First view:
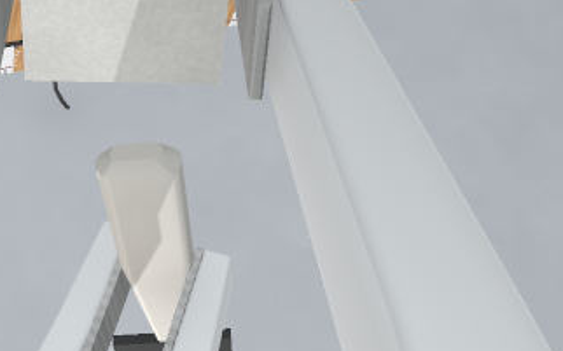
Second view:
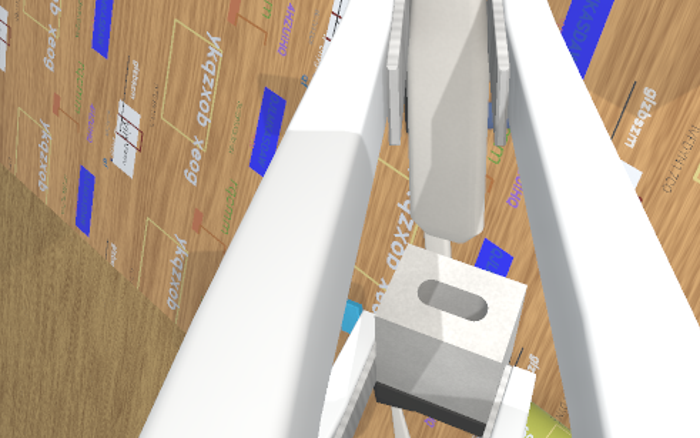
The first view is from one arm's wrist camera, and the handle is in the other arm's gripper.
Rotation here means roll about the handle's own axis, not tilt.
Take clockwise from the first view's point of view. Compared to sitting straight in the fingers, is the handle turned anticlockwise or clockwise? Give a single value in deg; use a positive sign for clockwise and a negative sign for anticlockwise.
-21

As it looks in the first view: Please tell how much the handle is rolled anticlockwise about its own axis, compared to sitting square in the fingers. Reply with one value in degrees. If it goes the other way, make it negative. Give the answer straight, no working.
21

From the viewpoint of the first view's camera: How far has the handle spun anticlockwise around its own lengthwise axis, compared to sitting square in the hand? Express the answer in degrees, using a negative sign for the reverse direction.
21
